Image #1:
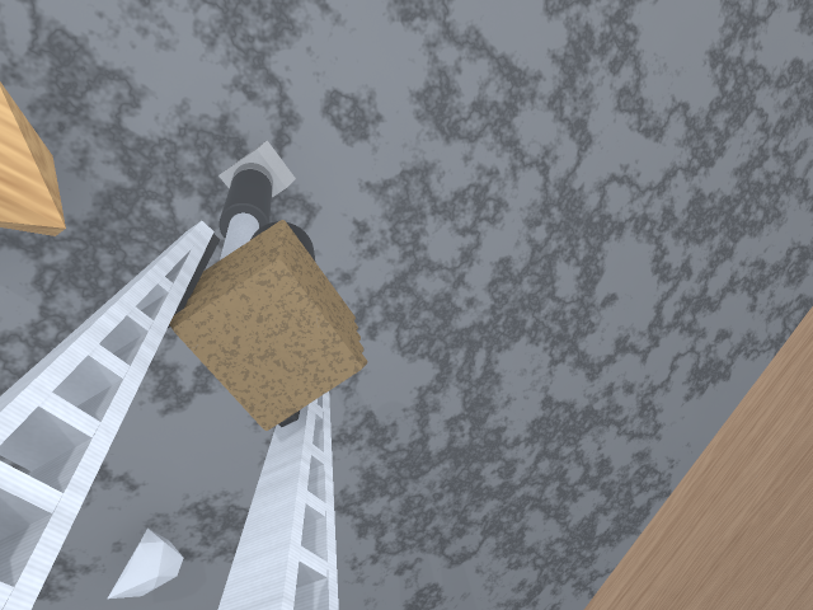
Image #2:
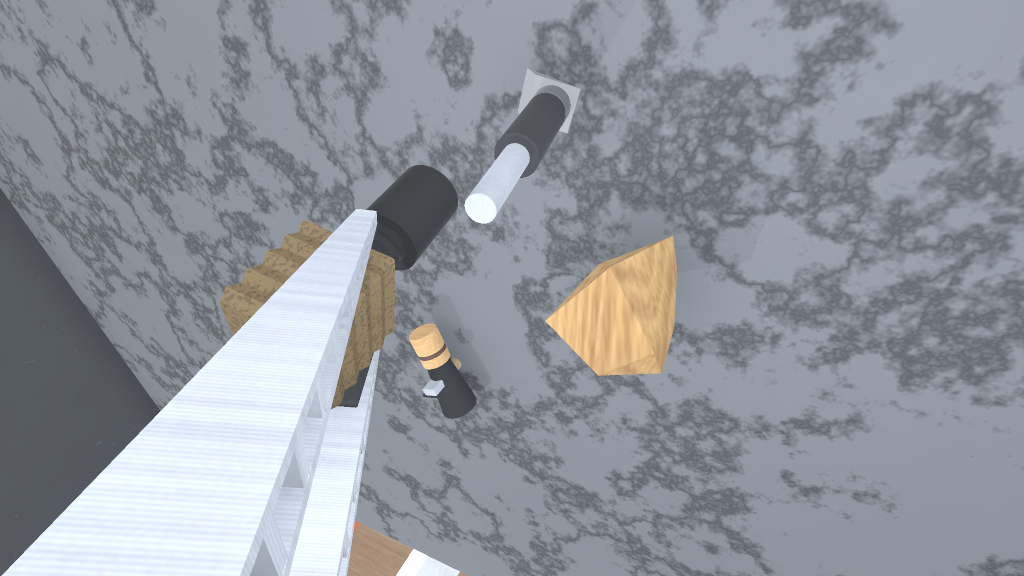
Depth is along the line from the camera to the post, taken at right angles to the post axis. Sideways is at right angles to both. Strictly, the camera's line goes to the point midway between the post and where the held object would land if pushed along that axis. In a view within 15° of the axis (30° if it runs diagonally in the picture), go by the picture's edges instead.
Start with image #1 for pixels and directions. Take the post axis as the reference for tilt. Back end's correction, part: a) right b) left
a
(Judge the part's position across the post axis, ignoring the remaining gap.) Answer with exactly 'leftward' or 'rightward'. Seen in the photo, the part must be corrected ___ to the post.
leftward
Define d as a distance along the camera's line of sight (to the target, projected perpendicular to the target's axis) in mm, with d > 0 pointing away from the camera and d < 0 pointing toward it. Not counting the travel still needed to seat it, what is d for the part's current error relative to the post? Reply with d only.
-9.0
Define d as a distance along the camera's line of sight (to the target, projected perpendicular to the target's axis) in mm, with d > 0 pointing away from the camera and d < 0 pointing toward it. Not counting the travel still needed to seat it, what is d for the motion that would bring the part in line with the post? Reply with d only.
9.0
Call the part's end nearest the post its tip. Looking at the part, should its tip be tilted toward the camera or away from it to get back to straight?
toward
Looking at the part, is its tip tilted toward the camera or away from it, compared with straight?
away
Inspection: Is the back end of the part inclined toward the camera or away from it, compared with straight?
The back end is inclined 7° toward the camera.
